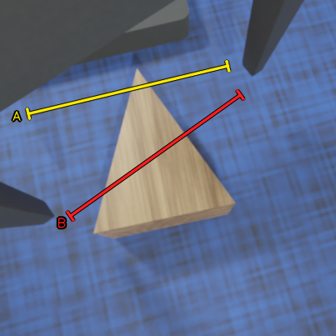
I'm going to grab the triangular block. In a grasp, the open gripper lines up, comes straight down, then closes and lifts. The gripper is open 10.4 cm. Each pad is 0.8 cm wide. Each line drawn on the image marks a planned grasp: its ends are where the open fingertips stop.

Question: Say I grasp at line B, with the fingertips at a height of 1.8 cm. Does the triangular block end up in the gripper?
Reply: Yes
